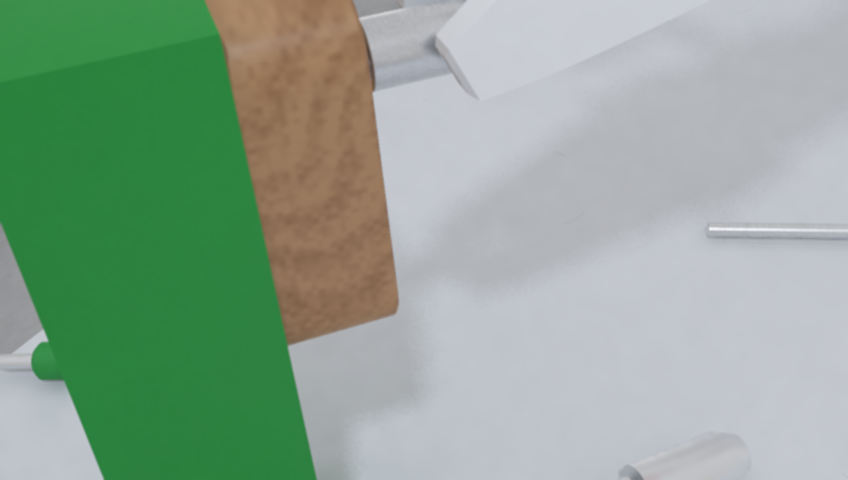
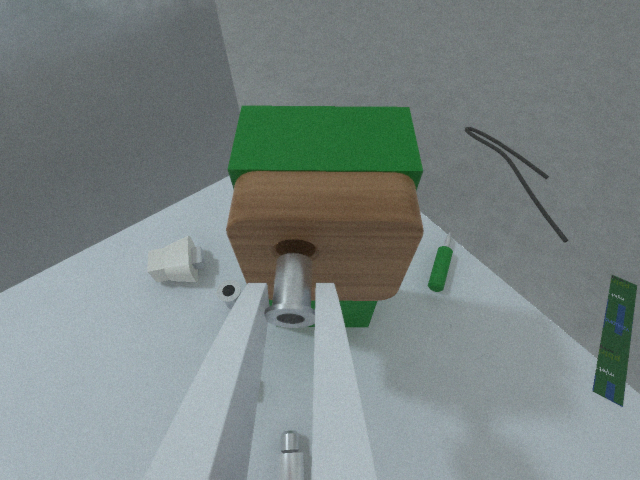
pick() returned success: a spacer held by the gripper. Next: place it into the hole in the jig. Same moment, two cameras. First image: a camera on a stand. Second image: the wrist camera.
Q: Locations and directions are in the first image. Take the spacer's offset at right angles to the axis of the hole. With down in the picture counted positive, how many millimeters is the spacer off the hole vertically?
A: -0.7 mm

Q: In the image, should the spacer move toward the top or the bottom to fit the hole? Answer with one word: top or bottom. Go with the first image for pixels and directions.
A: bottom
